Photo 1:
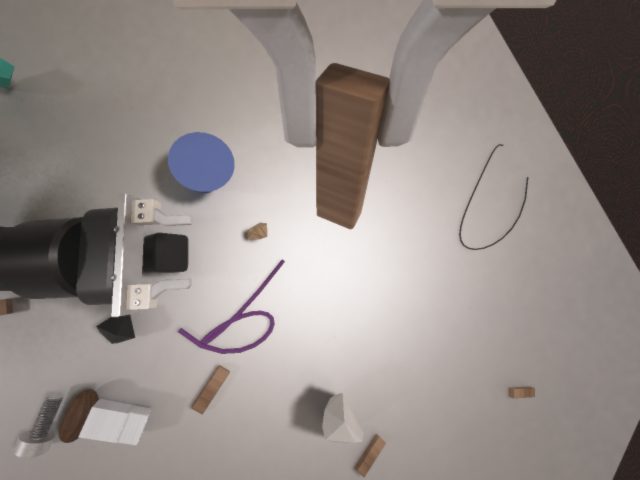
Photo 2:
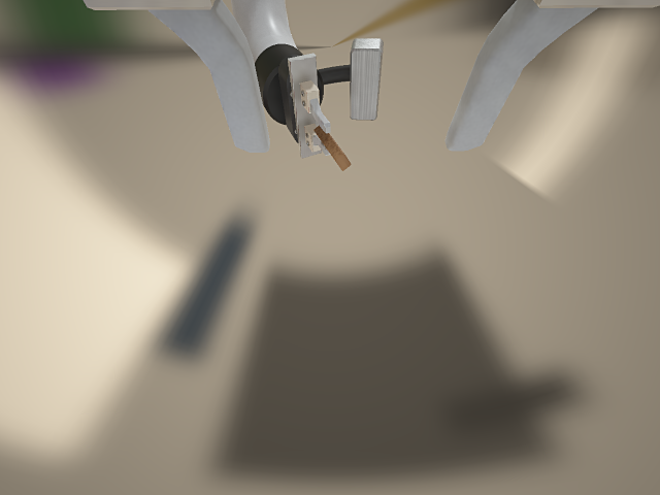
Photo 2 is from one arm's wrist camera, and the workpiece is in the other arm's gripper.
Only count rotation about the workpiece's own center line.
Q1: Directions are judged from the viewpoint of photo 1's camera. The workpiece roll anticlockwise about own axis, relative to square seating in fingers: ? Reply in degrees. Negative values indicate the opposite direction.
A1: -27
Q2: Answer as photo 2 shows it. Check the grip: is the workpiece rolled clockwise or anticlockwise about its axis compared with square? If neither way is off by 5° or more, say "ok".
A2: Anticlockwise
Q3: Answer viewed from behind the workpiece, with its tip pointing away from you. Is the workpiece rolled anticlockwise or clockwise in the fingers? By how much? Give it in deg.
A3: Clockwise, 27°
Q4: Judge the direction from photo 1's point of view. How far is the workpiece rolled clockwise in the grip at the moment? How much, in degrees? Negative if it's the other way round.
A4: 27
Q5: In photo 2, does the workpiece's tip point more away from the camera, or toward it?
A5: Toward
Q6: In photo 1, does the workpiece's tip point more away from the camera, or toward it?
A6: Away
